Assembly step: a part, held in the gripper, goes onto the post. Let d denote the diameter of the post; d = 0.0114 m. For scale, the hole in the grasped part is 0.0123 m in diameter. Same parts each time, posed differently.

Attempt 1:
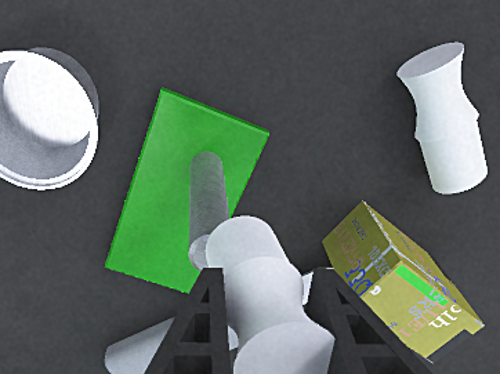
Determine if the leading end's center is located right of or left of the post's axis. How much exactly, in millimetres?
right, 7 mm

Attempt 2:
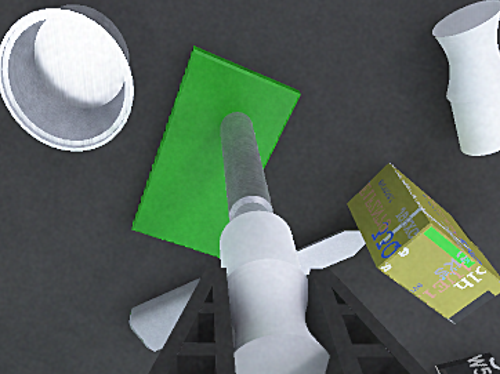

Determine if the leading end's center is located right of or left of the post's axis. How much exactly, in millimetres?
0 mm

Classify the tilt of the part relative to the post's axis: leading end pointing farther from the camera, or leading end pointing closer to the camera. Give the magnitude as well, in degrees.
0 deg

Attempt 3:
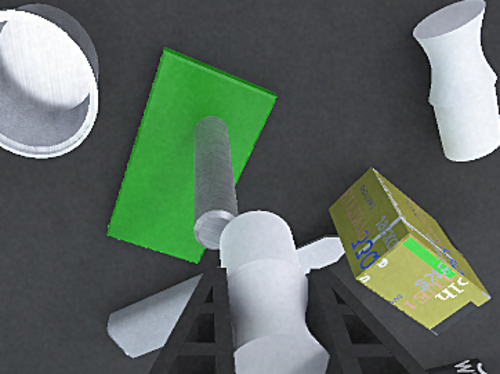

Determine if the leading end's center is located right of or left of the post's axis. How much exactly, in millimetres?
right, 9 mm

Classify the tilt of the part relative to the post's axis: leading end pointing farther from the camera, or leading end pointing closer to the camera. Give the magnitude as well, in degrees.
farther, 1 deg

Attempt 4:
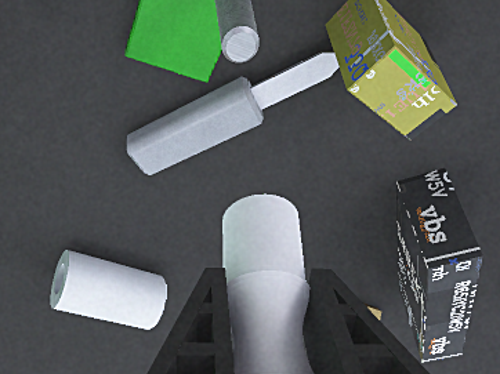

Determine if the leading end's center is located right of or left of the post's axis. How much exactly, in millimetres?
left, 3 mm
